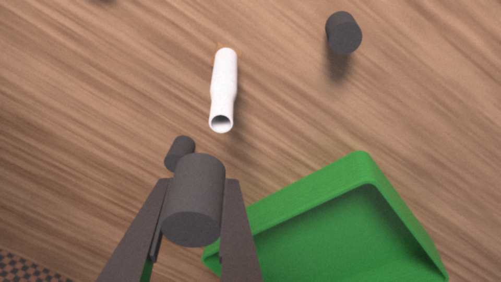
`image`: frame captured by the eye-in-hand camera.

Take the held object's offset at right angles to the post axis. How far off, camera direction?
7 mm too close to the camera.
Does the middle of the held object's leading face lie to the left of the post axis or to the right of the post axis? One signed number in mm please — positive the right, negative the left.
-6
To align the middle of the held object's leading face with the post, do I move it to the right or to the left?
Right
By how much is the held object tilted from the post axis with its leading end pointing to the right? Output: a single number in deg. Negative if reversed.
1
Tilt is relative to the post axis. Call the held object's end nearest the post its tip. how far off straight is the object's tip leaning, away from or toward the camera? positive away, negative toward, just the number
-3°
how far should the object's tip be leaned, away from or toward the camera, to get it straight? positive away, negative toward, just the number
+3°
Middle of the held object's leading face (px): (201, 170)
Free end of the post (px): (220, 123)
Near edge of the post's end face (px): (222, 113)
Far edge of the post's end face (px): (219, 133)
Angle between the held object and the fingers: 0 deg
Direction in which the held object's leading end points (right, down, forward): [0.00, -0.63, 0.78]
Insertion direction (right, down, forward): [-0.02, -0.60, 0.80]
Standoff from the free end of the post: 43 mm
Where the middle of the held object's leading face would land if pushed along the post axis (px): (209, 109)
